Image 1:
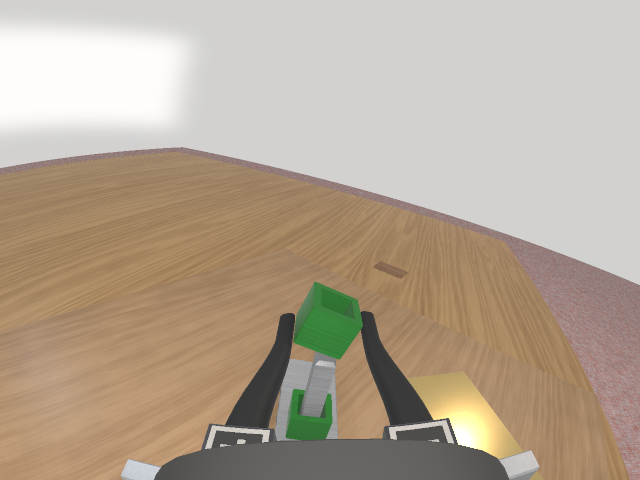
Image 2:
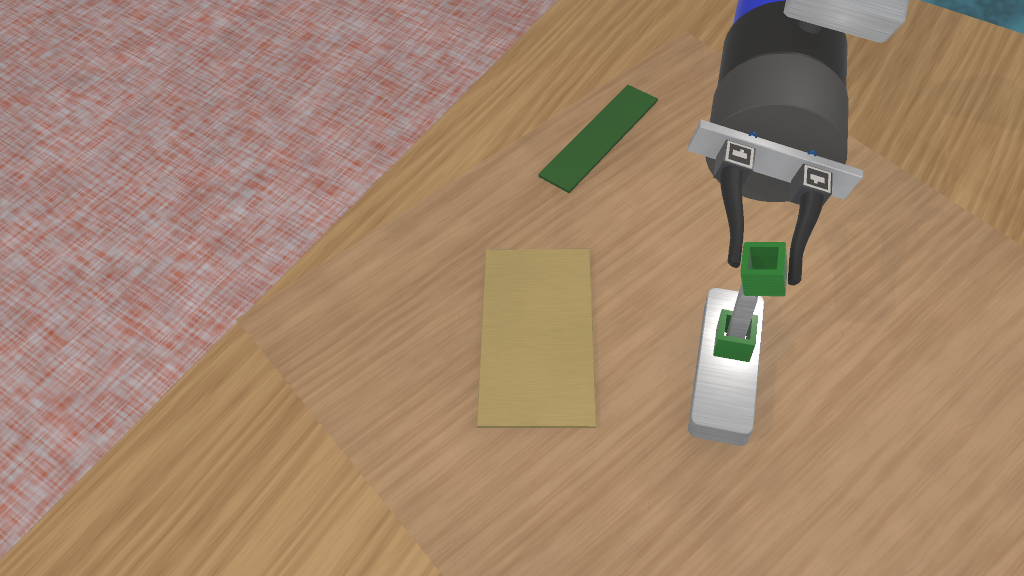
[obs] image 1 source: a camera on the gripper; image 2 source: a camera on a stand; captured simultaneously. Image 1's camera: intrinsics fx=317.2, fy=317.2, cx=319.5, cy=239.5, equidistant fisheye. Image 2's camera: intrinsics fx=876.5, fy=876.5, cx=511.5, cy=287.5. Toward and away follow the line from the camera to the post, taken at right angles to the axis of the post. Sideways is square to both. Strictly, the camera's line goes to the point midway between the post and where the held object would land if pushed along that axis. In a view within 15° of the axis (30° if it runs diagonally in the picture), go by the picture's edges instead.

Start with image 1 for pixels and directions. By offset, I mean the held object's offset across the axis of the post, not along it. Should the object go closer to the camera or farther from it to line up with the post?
Farther
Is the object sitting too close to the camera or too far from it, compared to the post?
Too close
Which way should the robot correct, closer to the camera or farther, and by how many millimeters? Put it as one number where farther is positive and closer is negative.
+1.4 mm
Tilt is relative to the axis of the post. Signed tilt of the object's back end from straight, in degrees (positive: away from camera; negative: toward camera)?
+3.1°
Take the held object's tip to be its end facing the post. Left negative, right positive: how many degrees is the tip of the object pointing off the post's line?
-14.5°
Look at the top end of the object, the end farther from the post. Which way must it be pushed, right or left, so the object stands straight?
Left
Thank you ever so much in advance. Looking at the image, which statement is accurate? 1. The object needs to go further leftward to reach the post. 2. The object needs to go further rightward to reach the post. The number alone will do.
2
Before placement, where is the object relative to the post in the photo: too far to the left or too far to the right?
It's too far to the left.
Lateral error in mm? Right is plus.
-6.0 mm
